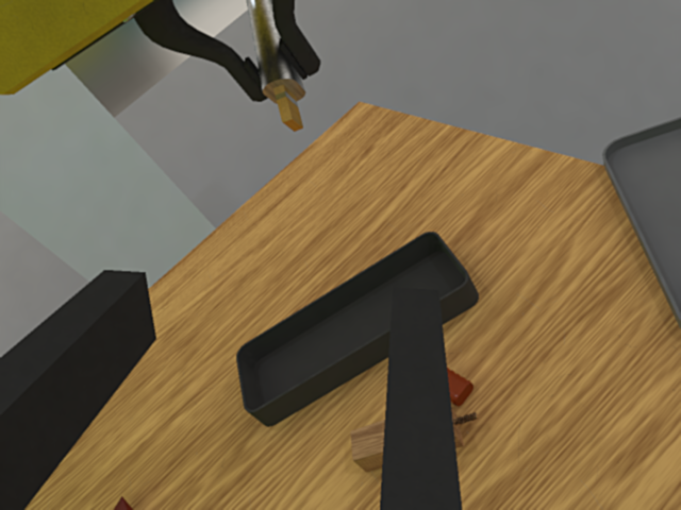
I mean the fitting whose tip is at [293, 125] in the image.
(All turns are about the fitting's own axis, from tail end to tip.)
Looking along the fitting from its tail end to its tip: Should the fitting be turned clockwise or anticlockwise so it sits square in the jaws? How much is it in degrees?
Clockwise, 7°
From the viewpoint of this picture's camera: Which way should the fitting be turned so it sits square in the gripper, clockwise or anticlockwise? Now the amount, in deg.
Anticlockwise, 7°
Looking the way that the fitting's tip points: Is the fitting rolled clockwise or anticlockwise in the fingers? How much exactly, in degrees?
Anticlockwise, 7°
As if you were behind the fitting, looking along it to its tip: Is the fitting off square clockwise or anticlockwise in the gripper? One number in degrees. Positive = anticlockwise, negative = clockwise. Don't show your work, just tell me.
7
